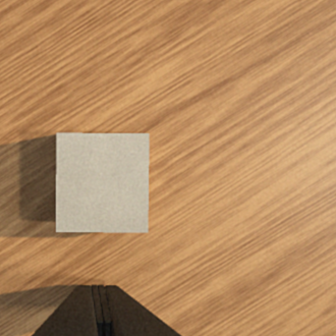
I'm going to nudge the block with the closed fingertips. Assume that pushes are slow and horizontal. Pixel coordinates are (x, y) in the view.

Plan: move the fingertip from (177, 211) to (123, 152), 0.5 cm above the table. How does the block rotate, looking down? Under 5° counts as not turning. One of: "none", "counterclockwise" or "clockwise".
counterclockwise
